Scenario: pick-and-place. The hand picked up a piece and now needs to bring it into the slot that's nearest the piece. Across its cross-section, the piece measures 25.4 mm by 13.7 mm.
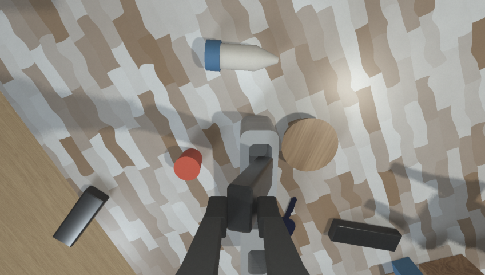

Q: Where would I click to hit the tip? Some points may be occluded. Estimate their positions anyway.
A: [264, 171]

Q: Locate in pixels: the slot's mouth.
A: [260, 160]

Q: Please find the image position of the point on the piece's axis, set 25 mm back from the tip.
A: [259, 179]

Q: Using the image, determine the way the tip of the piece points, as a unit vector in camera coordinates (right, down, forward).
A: [0.25, -0.11, 0.96]

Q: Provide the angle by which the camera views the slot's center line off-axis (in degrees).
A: 24

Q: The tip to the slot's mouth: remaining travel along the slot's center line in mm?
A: 16 mm

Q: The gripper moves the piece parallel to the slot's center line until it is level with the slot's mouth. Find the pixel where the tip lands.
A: [263, 163]

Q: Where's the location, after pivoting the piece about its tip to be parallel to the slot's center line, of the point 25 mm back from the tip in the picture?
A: [267, 186]

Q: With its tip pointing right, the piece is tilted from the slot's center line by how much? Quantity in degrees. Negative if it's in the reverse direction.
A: +12

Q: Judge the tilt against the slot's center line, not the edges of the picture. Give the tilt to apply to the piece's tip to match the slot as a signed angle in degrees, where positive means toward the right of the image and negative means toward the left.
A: -12°

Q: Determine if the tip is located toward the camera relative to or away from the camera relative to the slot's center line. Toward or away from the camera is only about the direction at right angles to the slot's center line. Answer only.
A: away

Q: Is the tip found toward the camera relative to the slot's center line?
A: no

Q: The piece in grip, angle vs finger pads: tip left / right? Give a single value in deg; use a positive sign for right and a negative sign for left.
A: +14

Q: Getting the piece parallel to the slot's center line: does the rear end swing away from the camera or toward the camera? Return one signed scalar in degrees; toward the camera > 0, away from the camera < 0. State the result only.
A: -14

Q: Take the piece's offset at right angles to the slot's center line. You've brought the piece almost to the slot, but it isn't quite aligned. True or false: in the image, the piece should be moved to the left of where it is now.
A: True

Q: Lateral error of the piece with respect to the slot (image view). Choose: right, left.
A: Right
